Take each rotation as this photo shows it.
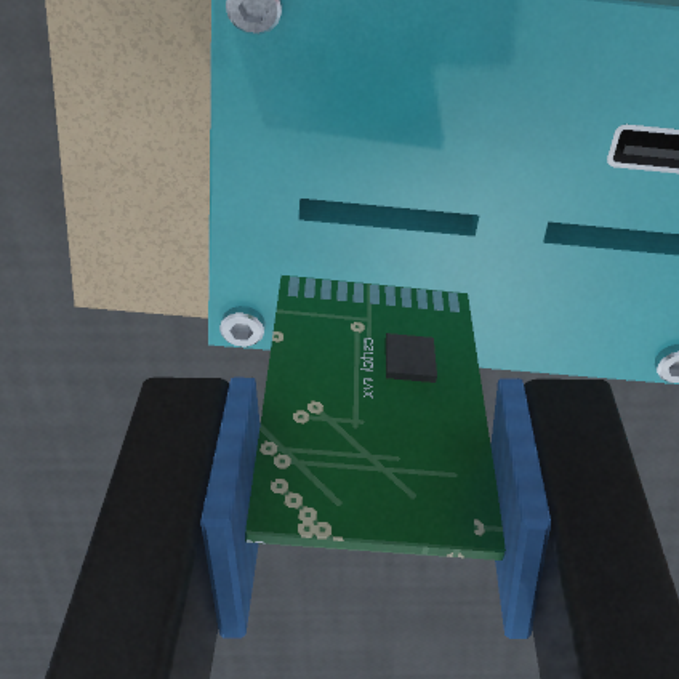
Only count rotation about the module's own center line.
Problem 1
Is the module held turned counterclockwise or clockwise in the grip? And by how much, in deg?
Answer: 7° clockwise
